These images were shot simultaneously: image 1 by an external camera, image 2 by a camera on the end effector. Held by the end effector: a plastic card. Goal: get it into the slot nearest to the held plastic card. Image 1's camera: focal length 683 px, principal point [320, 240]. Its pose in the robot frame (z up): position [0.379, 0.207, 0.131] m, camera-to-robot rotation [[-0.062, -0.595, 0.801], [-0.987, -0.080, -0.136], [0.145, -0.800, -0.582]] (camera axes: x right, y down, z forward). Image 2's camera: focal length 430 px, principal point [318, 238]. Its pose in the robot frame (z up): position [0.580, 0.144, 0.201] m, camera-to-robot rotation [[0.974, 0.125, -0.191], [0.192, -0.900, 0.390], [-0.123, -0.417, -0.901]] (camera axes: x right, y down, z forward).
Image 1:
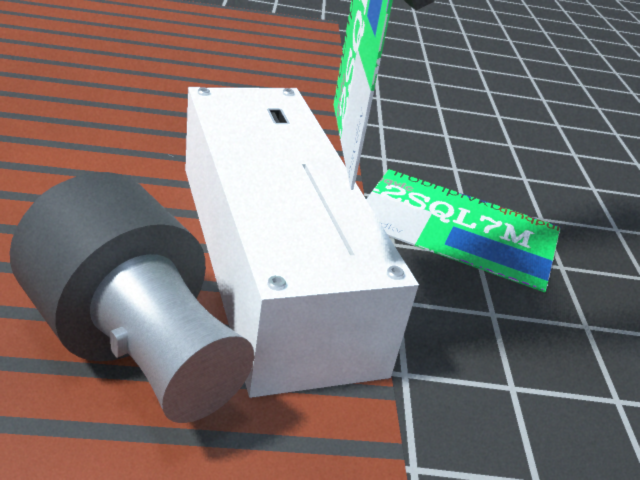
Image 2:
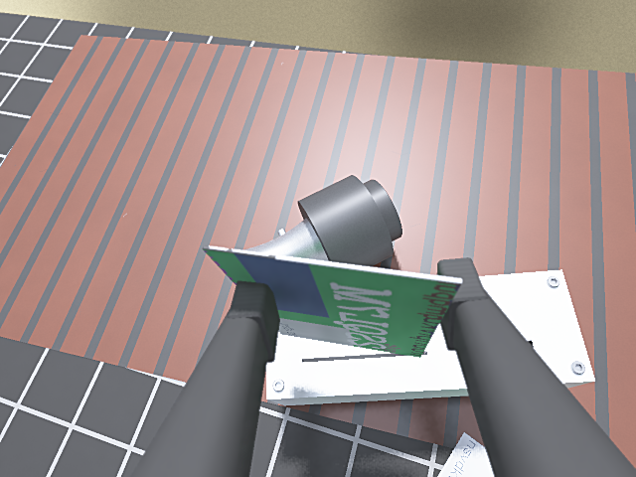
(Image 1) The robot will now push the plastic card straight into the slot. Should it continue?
No. Turn the plastic card 13.1° counterclockwise, as seen from its upper end. Move the plastic card 1.6 mm left and 4.6 mm to the far side. Then push it straight in.
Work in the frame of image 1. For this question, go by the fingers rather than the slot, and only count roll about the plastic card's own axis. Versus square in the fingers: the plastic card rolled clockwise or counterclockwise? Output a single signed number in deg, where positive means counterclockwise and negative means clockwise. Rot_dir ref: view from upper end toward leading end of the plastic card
-13.1
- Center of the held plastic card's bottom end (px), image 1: [342, 143]
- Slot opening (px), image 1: [326, 205]
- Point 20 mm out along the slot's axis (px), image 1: [335, 153]
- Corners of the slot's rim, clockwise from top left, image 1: [302, 165], [306, 165], [354, 253], [349, 254]
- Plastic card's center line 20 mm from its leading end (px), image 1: [353, 82]
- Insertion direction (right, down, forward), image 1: [-0.15, 0.80, 0.58]
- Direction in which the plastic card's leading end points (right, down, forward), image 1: [-0.15, 0.80, 0.58]
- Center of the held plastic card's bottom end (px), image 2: [349, 344]
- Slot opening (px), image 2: [363, 356]
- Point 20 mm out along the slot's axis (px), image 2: [362, 348]
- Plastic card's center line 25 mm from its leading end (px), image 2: [344, 330]
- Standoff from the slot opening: 26.6 mm
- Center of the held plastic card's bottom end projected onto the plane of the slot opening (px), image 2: [352, 356]
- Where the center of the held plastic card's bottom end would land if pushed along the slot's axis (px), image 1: [329, 214]
